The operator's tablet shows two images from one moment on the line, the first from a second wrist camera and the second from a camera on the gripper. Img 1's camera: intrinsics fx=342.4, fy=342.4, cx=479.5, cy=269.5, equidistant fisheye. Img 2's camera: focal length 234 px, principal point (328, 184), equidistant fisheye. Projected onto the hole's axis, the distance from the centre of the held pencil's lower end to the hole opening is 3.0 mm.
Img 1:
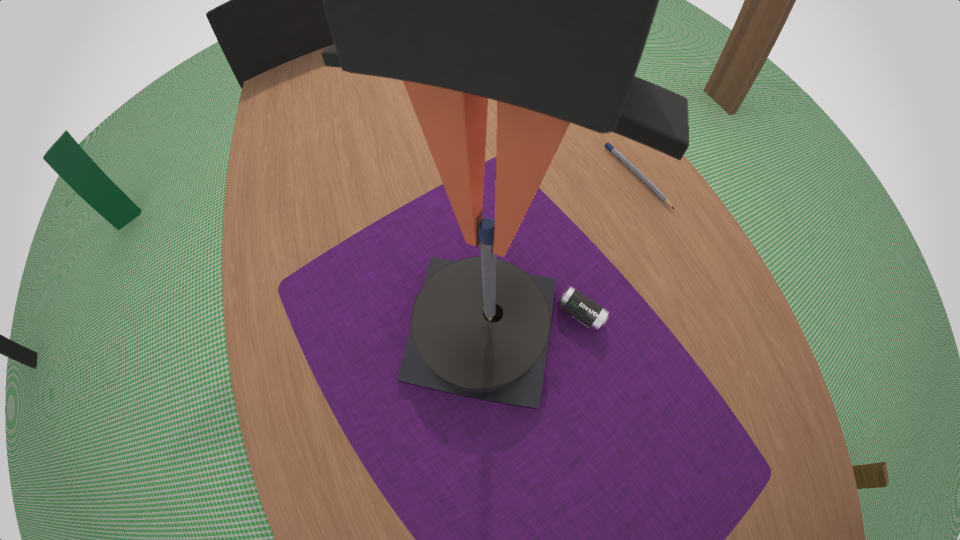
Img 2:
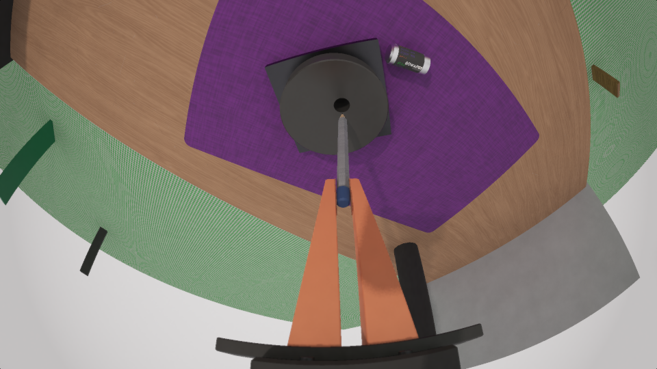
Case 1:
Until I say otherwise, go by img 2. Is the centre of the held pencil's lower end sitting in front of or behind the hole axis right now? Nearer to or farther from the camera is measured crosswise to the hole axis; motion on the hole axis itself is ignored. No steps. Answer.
Behind
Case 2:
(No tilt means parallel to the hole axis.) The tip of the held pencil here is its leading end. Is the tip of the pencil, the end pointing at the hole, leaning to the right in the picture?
Yes
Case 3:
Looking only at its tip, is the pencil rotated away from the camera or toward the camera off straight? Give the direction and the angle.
Away from the camera, 3°
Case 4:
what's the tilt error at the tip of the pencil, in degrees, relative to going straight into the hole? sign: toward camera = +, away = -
-3°
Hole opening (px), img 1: (493, 313)
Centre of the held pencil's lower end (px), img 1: (489, 320)
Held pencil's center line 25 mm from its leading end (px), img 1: (489, 307)
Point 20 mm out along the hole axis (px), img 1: (494, 304)
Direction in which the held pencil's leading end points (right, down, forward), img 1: [0.03, 0.50, 0.87]
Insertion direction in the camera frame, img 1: [0.00, 0.44, 0.90]
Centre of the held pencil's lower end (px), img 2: (342, 113)
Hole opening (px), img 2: (341, 105)
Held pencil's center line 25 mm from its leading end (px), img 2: (342, 125)
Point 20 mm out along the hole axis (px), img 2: (343, 114)
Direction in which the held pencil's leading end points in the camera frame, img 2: [0.04, -0.68, 0.74]
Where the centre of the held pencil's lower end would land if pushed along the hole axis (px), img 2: (342, 112)
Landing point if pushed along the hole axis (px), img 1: (489, 322)
